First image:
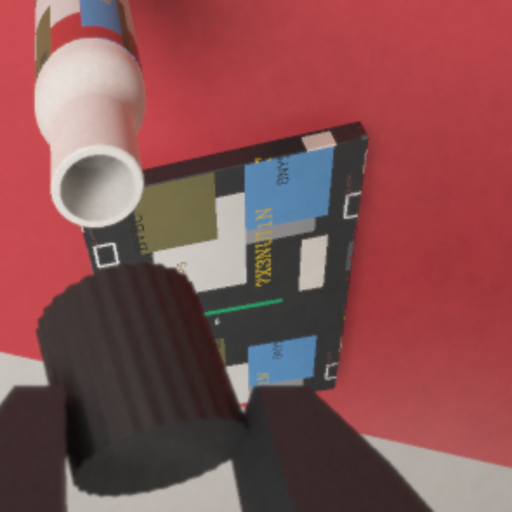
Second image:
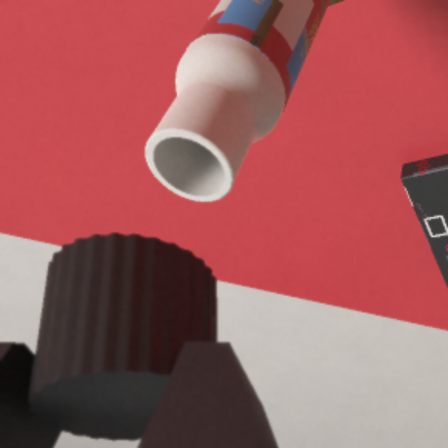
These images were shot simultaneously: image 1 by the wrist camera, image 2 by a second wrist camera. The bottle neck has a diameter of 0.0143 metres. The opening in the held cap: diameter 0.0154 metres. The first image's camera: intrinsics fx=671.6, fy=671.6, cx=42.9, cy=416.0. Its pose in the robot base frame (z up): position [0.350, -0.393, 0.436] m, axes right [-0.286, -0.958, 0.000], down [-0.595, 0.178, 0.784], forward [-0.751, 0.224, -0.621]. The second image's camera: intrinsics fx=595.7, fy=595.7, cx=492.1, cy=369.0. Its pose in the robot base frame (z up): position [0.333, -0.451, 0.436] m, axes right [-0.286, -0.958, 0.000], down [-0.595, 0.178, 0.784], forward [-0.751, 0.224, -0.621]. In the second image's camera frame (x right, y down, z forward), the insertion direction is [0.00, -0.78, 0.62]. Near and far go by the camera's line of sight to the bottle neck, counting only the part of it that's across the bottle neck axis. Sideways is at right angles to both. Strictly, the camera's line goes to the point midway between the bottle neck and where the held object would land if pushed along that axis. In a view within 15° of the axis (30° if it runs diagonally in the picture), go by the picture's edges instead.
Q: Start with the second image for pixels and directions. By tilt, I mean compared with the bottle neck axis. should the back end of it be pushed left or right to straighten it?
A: left
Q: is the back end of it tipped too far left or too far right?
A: right
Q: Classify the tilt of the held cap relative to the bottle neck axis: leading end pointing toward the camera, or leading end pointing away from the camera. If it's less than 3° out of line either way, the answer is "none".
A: none
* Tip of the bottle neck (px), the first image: (97, 189)
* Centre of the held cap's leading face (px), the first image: (115, 317)
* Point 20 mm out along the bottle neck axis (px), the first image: (104, 273)
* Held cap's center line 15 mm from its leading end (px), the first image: (147, 418)
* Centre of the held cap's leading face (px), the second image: (137, 281)
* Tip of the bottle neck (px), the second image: (189, 168)
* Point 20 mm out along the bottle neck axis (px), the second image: (148, 242)
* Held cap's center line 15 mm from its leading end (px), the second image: (132, 371)
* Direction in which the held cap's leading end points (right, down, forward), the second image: [-0.21, -0.88, 0.44]
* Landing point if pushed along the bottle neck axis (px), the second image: (196, 171)
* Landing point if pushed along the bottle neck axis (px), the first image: (103, 192)
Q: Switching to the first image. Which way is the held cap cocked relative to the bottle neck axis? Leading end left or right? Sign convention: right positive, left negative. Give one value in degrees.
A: -10.2
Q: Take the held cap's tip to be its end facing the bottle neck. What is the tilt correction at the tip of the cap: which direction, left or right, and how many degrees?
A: Right, 10.2°
